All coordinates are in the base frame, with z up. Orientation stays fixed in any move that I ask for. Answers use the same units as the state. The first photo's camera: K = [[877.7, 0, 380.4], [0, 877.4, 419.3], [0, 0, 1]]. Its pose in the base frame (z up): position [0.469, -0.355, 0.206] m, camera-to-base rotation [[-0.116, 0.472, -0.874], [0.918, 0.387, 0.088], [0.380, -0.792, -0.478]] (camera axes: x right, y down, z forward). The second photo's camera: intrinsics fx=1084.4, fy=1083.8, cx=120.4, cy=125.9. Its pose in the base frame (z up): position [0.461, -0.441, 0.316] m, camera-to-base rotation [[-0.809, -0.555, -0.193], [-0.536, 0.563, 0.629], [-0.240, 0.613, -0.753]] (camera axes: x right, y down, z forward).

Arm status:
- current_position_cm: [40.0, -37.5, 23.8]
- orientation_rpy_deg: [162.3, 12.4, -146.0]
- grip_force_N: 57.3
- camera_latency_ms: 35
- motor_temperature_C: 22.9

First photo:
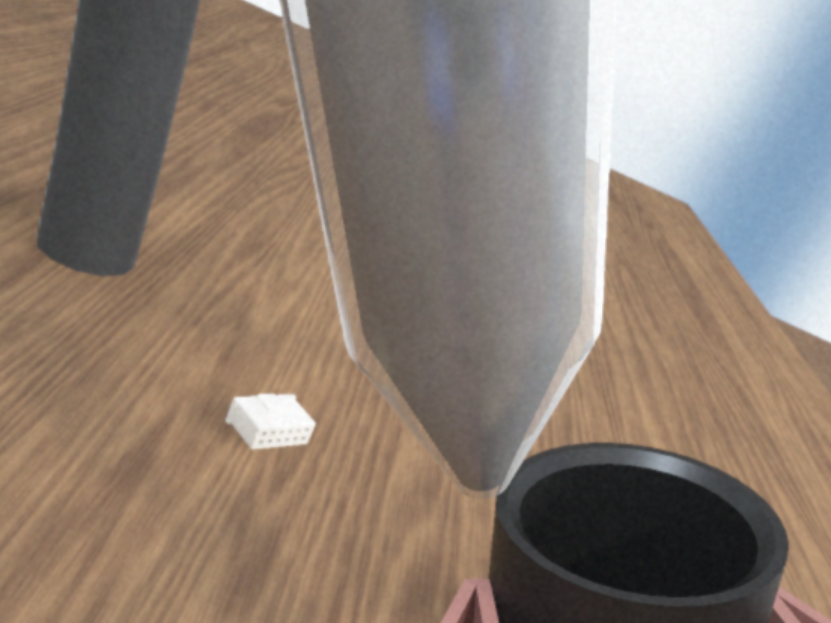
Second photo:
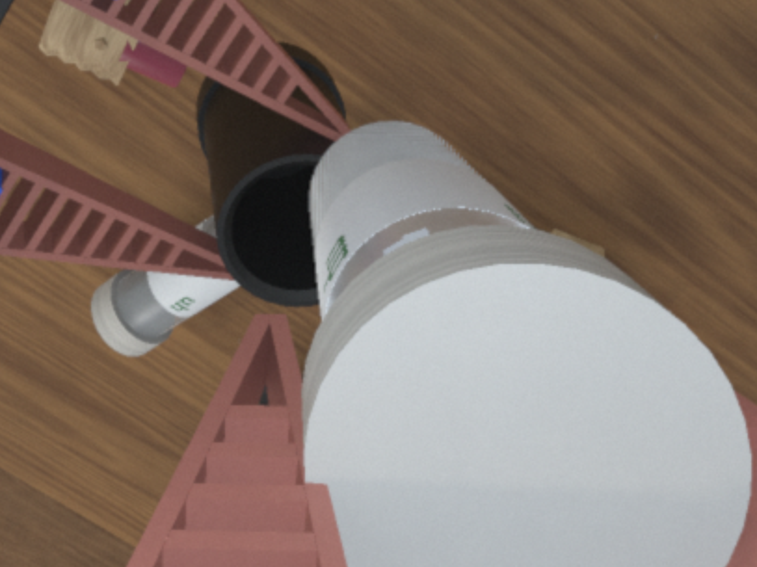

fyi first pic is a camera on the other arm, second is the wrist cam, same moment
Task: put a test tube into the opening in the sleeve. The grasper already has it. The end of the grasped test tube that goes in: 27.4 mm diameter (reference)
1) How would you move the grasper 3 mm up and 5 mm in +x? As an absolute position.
[40.5, -37.5, 24.1]
